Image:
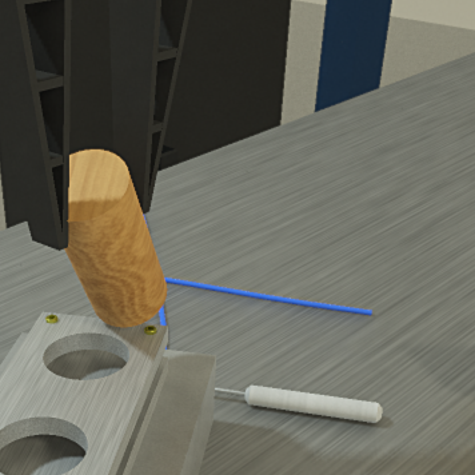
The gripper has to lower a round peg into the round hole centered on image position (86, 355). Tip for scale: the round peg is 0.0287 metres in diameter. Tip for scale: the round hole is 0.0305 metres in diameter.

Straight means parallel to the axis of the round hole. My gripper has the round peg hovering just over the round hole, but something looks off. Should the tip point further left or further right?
Further left.
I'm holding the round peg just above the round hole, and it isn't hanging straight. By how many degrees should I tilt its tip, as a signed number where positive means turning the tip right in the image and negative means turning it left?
-13°
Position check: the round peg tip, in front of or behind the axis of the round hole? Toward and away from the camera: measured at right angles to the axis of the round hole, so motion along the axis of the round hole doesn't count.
behind
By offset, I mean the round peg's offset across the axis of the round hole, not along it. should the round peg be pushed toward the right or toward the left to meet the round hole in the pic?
toward the left
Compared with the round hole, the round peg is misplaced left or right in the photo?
Right
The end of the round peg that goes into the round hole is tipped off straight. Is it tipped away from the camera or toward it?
away
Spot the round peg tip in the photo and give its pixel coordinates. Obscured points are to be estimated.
(129, 294)
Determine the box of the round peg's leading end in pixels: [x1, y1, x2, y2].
[92, 263, 167, 327]
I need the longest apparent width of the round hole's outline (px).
86
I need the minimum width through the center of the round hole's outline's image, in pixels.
47
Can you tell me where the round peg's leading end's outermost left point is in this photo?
(92, 301)
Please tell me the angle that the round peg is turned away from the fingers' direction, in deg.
31
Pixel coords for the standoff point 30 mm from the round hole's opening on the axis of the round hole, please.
(81, 279)
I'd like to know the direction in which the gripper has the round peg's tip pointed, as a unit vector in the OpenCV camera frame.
[0.23, 0.47, 0.86]
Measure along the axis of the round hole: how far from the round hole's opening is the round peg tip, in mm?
9.5 mm
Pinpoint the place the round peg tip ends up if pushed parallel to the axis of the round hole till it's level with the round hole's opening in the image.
(129, 316)
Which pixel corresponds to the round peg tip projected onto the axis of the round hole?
(84, 332)
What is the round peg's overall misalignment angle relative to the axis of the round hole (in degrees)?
29
